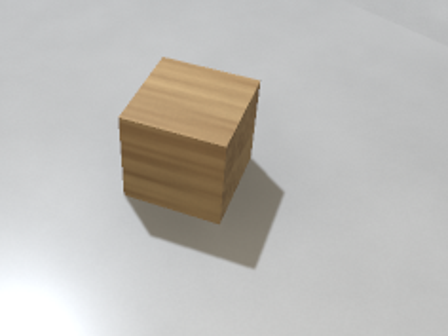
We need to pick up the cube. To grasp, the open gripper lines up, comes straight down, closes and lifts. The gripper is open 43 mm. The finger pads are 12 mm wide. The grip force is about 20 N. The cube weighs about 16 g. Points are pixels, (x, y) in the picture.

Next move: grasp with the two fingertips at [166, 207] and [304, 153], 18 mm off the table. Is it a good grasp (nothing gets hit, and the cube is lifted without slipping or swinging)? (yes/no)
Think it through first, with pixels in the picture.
Way in: clear.
The fingers overlap it by 12 mm from their tips.
They meet a corner or a slope.
That's too steep for friction to hold.
Answer: no
